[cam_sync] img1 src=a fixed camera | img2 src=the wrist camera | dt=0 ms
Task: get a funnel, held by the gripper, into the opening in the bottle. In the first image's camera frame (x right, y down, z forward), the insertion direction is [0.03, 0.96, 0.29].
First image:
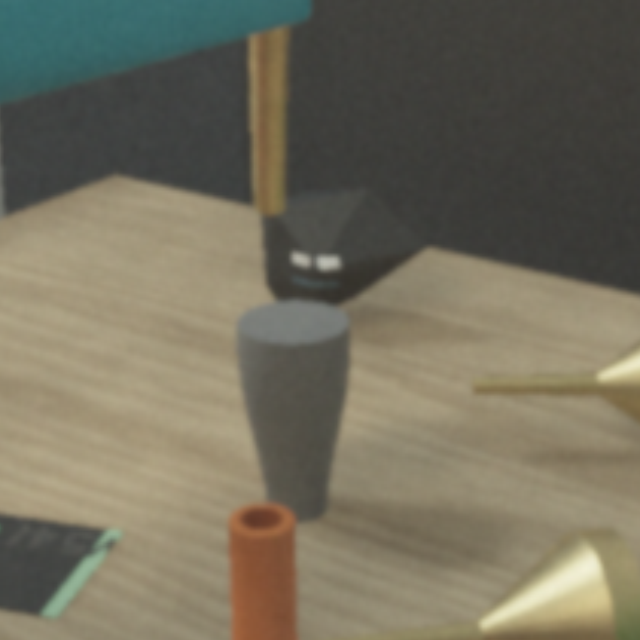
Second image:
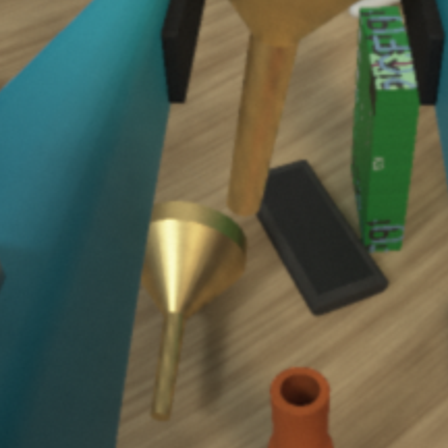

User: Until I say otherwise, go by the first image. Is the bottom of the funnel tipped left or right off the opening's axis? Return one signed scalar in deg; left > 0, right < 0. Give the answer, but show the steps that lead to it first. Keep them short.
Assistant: Bottom at (269, 208)
30 mm back along its center line: (269, 83)
If it were straight, that would be at (265, 76)
The difference has a component of 3.2 px right
At about 4.64 px/mm, that's 3.2 / 4.64 = 0.7 mm
Its rear end leans asin(0.7 / 30) = 1° that way, so its bottom points left
Answer: 1
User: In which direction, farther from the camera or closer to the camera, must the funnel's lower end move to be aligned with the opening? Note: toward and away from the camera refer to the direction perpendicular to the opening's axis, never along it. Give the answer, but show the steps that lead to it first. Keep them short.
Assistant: The first image: bottom at (269, 208), opening at (261, 518)
The second image: bottom at (243, 203), opening at (300, 389)
Let g be the gap along the axis, d the offset away from the first image's camera, and s the offset to the right in the first image
s ≈ 3.7 mm
In the first image it looks 67.0 mm out along the axis: 0.88 g + 0.48 d = 67.0
In the second image it looks -11.1 mm across the axis (right is positive): -0.98 d + 0.17 s = -11.1
Solving: g = 69.6 mm, d = 12.0 mm
Answer: Closer
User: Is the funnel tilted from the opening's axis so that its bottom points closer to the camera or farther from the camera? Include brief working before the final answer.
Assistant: If it were straight, the funnel would be seen about 71° from end-on
It's seen about 62° from end-on
Its rear end leans 71 - 62 = 9° closer to the camera, so its bottom points farther from the camera
Answer: Farther
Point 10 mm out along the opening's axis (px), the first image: (260, 478)
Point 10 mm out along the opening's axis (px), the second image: (300, 372)
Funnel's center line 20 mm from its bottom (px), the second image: (256, 134)
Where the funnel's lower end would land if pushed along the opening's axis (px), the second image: (256, 371)
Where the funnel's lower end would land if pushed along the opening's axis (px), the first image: (276, 493)
